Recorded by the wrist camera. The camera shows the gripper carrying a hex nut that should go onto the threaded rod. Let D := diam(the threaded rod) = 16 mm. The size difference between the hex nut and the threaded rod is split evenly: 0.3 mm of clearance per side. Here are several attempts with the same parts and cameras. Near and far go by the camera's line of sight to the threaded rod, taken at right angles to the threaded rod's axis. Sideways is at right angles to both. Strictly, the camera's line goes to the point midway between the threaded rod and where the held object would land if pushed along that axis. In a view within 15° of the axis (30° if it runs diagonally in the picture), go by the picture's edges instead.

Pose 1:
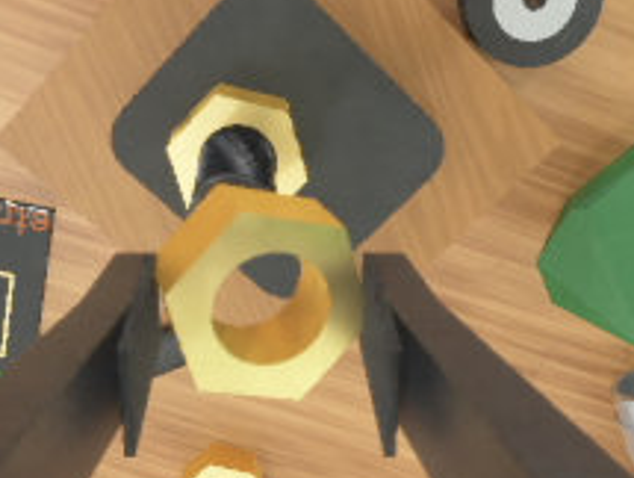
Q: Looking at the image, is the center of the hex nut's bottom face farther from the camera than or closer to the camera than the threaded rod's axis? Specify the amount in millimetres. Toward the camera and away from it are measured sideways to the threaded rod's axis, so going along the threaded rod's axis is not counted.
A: farther, 0.2 mm
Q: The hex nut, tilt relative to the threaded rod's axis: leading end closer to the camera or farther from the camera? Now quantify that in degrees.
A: farther, 1°

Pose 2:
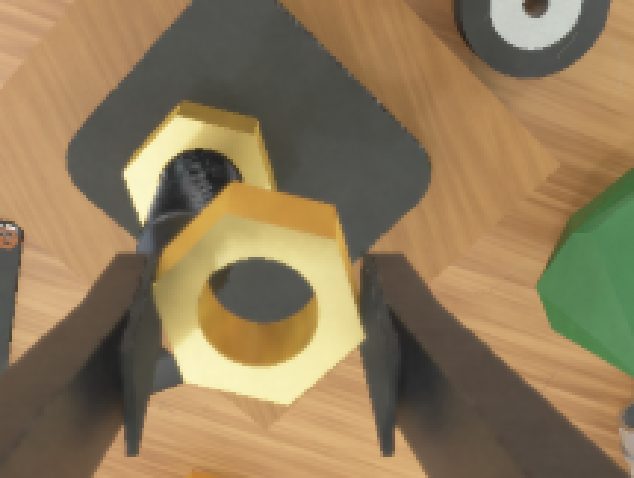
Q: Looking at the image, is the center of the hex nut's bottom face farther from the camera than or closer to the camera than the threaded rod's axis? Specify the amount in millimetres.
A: closer, 2.1 mm
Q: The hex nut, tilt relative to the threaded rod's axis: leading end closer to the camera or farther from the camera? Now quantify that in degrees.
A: closer, 2°

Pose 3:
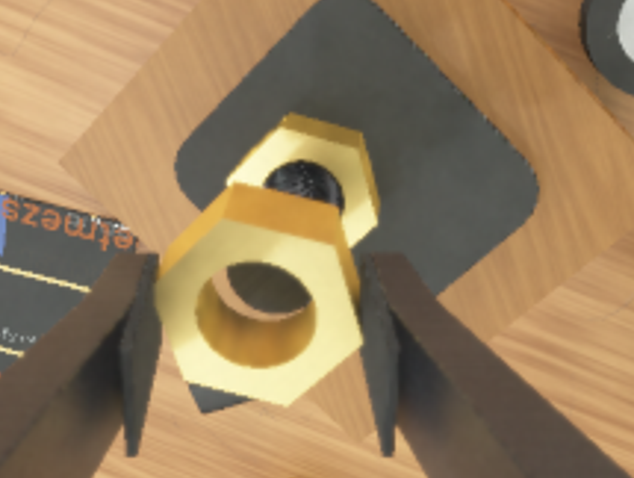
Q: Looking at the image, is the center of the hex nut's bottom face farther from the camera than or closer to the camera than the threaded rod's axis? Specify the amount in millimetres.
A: closer, 2.7 mm
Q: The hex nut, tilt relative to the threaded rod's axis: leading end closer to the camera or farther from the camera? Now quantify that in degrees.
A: closer, 3°

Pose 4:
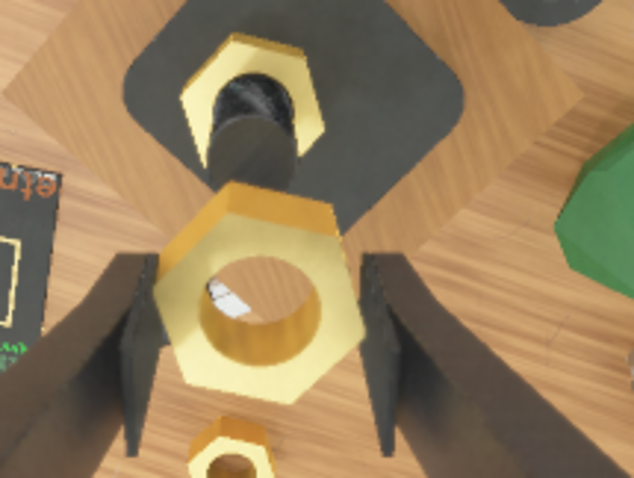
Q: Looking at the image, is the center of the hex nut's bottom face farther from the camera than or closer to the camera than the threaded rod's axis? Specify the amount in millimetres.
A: farther, 10.5 mm
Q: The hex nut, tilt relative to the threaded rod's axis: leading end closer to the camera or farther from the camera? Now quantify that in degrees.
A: closer, 1°

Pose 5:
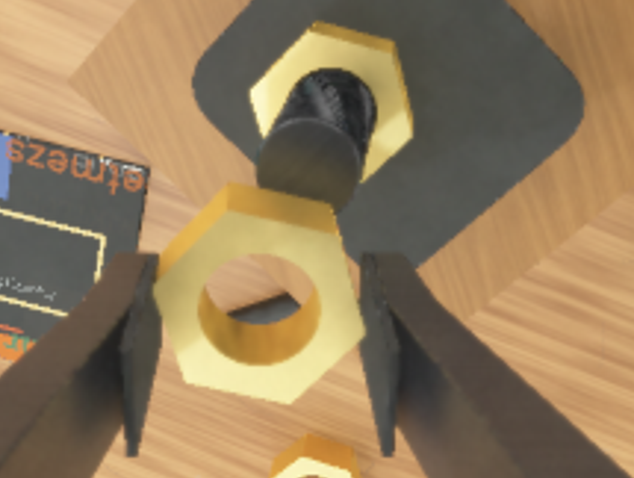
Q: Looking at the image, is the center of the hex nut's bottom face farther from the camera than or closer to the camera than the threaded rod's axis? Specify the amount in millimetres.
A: farther, 16.5 mm
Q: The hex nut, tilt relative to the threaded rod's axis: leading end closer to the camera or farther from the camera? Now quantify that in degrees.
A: farther, 4°

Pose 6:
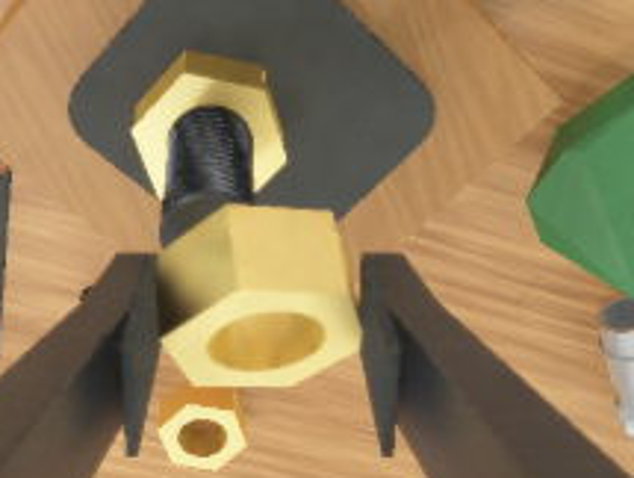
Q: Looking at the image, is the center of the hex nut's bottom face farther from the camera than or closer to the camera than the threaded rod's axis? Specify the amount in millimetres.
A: closer, 2.3 mm
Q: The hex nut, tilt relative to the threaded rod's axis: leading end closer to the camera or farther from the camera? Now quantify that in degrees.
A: closer, 25°

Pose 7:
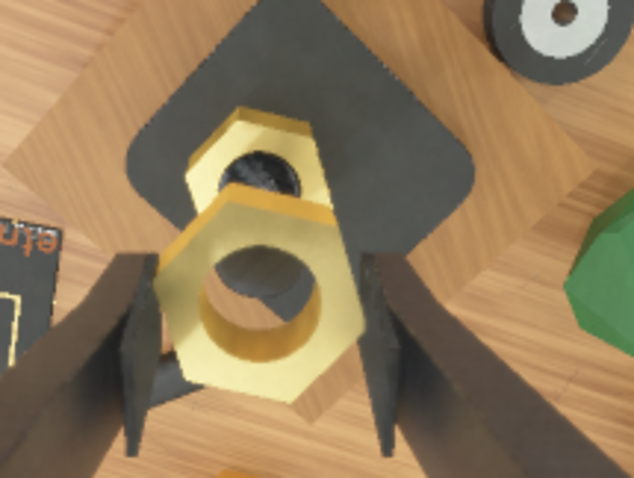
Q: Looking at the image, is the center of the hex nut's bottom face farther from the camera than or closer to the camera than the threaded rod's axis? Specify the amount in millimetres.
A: closer, 1.6 mm
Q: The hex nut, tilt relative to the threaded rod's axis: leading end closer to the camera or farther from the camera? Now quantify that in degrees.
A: farther, 6°

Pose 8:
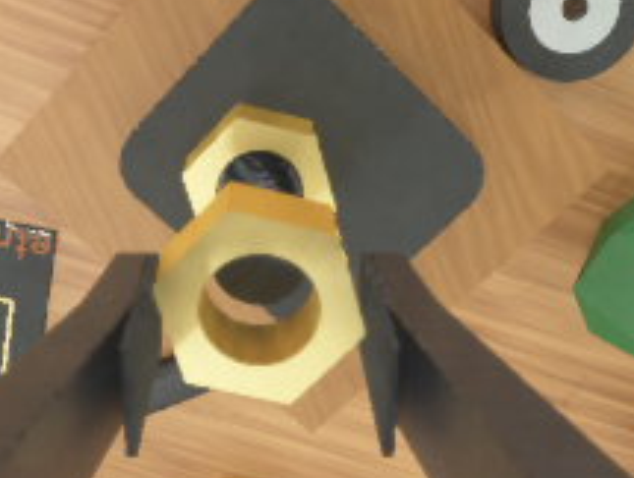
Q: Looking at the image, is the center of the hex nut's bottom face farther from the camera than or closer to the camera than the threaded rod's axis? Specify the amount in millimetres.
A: 0.0 mm
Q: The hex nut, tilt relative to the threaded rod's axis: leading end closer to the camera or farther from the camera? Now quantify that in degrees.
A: 0°
